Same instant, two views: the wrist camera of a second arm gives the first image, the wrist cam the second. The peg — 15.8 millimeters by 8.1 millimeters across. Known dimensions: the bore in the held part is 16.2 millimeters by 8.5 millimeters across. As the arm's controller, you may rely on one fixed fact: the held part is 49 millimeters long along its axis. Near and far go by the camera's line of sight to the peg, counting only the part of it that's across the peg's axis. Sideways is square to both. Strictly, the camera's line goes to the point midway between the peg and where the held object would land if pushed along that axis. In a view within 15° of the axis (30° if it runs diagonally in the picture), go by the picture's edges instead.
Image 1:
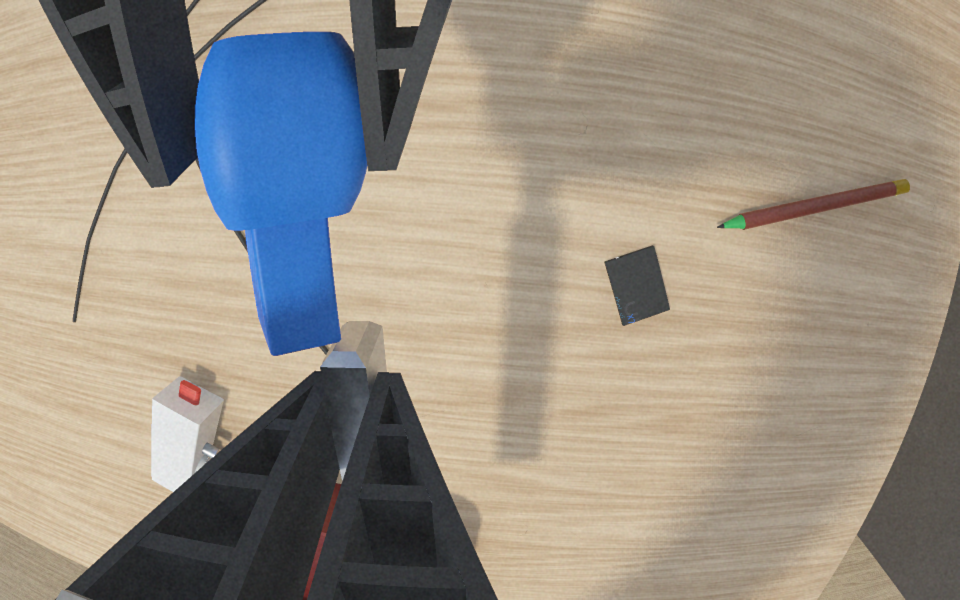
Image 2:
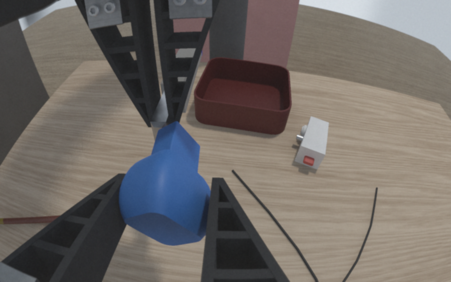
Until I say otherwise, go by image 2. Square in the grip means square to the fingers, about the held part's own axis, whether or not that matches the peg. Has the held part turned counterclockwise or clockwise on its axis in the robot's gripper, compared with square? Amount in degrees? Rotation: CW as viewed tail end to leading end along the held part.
30 degrees counterclockwise
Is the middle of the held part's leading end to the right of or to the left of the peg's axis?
Right
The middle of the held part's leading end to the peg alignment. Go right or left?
Left
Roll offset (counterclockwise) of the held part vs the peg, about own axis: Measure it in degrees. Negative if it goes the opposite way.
+30
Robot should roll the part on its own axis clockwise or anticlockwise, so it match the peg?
clockwise
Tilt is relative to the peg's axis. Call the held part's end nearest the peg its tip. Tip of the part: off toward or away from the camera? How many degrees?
Toward, 3°
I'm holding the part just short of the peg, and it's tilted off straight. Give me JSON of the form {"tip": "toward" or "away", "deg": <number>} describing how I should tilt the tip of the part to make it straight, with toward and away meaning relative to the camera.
{"tip": "away", "deg": 3}
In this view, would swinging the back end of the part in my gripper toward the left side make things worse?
No
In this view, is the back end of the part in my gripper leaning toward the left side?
No
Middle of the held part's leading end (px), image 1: (296, 329)
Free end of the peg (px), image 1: (351, 335)
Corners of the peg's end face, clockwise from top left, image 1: (348, 320), (369, 320), (355, 351), (332, 351)
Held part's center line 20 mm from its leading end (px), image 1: (281, 220)
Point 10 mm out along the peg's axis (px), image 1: (345, 283)
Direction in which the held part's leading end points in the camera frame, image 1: [0.02, 0.94, 0.35]
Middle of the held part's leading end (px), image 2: (179, 138)
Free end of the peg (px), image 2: (159, 136)
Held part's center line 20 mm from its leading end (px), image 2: (173, 170)
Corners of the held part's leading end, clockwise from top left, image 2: (157, 130), (177, 120), (200, 146), (181, 154)
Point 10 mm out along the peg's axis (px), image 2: (155, 150)
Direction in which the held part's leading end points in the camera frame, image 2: [0.00, -0.70, 0.71]
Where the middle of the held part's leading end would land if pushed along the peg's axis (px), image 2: (179, 137)
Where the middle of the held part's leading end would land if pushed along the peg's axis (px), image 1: (297, 334)
